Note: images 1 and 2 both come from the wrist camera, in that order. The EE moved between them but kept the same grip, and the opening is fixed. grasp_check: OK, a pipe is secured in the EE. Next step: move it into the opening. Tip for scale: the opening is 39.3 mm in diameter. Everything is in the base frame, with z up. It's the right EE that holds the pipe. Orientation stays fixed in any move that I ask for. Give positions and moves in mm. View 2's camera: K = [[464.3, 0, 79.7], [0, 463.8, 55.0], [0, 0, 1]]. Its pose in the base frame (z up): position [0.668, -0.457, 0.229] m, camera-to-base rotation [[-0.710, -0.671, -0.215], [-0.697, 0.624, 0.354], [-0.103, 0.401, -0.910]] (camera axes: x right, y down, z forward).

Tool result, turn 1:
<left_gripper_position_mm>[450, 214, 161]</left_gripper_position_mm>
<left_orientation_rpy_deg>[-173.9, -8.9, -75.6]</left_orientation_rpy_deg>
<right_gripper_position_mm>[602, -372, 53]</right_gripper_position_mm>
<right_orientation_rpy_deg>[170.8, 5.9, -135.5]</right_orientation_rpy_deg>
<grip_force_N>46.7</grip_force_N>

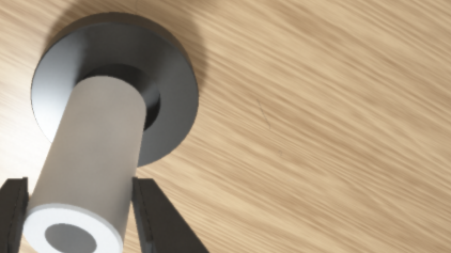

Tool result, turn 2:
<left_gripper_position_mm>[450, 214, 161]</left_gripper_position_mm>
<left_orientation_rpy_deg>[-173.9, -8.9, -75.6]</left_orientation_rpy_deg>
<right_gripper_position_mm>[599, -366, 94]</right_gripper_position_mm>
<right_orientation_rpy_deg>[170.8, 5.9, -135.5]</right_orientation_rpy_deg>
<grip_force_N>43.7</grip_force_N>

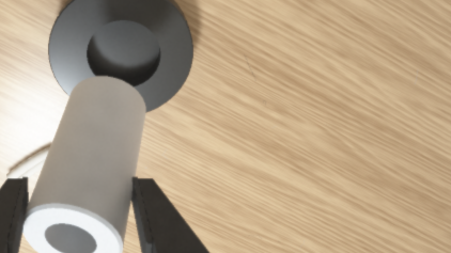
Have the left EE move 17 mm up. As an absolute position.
[450, 214, 178]
